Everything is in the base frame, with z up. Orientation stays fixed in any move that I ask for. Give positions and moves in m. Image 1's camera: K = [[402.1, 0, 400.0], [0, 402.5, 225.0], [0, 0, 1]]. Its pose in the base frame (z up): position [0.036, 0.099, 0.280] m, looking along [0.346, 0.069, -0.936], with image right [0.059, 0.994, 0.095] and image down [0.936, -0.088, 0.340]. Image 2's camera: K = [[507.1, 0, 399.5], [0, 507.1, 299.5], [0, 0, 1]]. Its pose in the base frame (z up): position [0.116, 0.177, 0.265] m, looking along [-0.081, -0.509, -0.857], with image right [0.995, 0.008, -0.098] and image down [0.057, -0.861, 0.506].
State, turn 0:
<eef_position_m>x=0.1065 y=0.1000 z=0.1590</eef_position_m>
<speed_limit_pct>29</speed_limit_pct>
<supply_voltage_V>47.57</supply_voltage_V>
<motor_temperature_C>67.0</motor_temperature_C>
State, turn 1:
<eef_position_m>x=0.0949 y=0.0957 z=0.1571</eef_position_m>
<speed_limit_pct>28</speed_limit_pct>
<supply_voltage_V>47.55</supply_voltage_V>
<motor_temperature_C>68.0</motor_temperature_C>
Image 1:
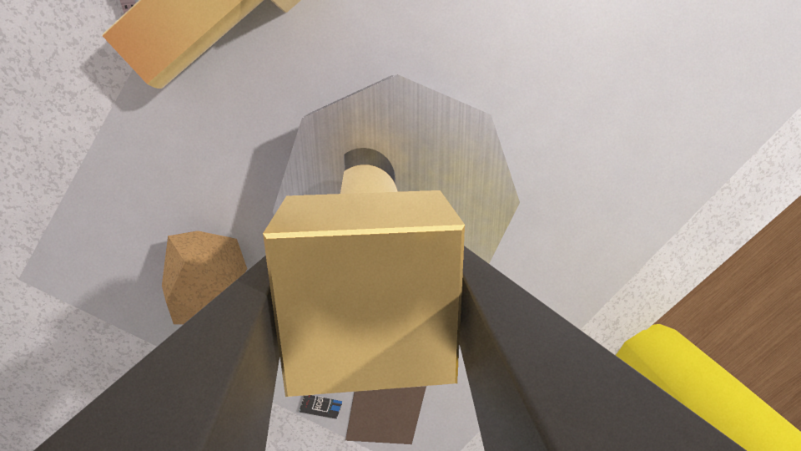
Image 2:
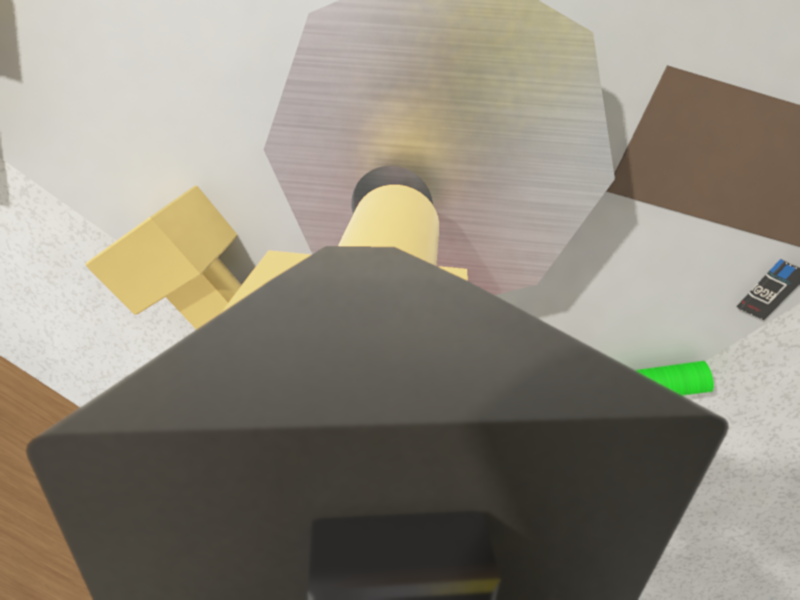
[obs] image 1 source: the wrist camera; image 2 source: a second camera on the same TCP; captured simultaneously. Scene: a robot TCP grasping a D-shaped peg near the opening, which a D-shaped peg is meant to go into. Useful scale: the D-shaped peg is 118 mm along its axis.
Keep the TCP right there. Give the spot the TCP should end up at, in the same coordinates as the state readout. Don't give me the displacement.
x=0.0949 y=0.0957 z=0.1571
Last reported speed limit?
28%
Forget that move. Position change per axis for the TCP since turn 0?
x=-0.0116 y=-0.0043 z=-0.0019
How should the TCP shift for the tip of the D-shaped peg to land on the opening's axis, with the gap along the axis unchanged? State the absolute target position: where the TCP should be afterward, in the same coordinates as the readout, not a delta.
x=0.0905 y=0.0959 z=0.1571
